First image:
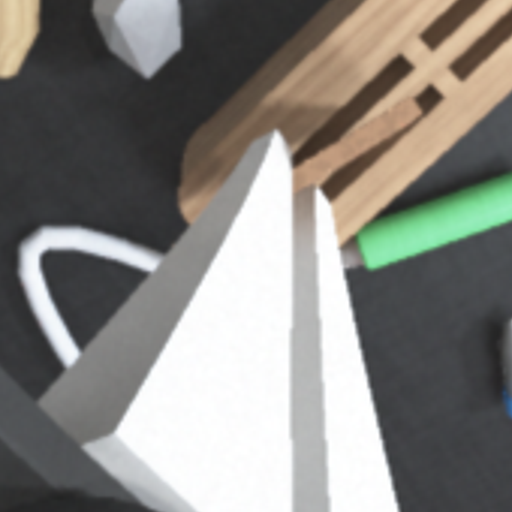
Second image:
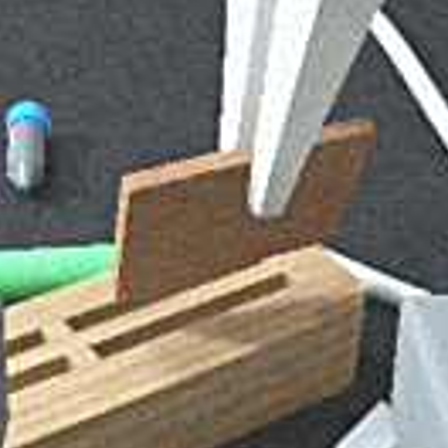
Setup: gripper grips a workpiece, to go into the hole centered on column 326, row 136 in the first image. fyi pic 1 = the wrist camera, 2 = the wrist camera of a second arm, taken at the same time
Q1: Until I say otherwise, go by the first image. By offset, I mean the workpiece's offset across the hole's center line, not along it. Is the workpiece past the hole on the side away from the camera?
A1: Yes
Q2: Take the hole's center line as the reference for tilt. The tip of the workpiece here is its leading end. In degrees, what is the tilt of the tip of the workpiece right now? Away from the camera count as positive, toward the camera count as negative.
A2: +25.6°
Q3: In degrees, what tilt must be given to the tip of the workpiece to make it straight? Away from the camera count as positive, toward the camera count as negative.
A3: -25.6°
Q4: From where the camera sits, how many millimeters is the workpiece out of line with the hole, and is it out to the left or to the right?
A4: 6.2 mm, to the left
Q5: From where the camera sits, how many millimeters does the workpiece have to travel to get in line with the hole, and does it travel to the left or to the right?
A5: 6.2 mm, to the right
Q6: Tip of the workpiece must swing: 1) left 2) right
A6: 1
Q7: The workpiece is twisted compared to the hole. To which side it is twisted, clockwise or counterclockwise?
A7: Clockwise
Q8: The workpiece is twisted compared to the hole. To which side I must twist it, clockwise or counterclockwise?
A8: Counterclockwise
